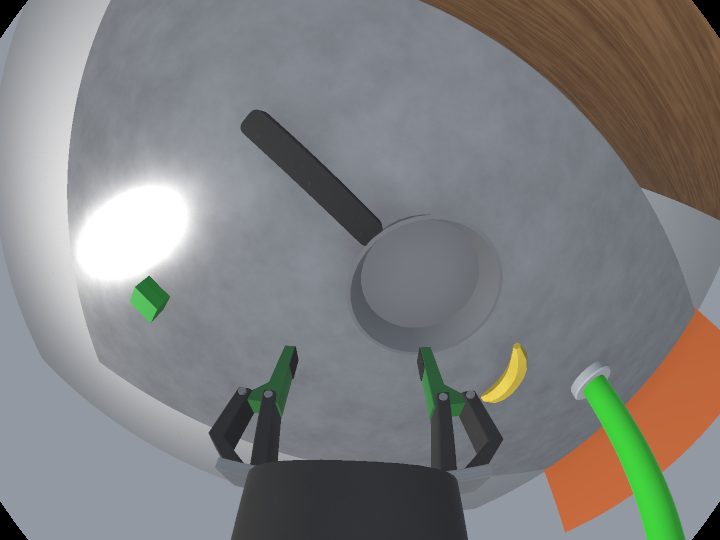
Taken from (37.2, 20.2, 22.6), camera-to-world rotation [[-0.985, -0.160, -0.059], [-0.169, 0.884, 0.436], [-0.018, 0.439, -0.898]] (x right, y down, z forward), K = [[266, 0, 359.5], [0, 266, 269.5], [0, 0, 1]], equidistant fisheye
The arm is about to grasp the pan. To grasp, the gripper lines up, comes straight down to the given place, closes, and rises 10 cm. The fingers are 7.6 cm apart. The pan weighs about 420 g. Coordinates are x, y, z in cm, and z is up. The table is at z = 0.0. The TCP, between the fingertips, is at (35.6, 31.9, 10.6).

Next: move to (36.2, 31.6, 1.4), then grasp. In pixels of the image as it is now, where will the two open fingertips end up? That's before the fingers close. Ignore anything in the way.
(312, 278) and (395, 279)

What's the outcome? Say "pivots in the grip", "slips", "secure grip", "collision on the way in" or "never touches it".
pivots in the grip

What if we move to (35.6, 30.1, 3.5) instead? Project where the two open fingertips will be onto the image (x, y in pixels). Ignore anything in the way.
(316, 277) and (409, 277)

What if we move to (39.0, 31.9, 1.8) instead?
(281, 279) and (364, 279)

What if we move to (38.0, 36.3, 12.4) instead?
(259, 405) and (366, 413)

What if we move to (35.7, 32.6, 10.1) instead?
(297, 354) and (411, 356)
